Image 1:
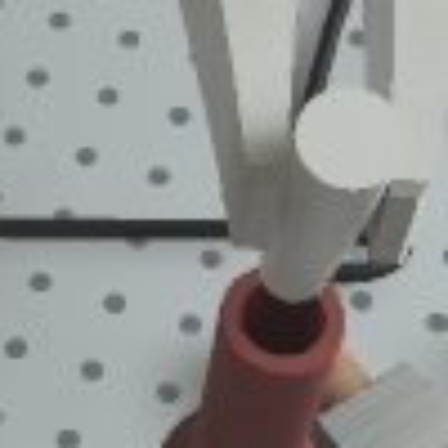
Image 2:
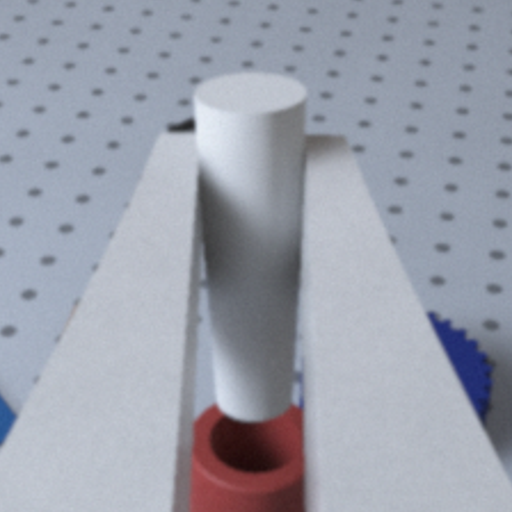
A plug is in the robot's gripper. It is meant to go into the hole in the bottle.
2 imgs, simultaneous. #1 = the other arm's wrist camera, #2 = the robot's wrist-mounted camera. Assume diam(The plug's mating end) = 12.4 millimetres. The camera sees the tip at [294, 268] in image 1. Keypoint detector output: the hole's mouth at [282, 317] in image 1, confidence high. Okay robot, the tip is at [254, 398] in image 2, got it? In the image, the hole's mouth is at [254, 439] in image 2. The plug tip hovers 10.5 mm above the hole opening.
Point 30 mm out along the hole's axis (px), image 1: [312, 210]
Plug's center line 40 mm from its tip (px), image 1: [344, 151]
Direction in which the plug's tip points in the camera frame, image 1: [-0.03, 0.25, 0.97]
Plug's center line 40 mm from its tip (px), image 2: [250, 122]
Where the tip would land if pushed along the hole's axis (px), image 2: [253, 452]
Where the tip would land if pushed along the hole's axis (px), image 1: [284, 303]
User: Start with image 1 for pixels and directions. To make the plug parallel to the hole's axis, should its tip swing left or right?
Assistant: Right
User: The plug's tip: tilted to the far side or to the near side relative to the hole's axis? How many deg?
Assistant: Far side, 9°
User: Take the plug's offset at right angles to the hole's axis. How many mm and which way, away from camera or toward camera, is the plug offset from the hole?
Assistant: 2 mm away from the camera.
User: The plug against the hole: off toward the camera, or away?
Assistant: away
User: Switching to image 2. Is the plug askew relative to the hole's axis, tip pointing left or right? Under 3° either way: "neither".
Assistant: neither
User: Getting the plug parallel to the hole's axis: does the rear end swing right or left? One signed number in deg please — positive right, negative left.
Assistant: 1
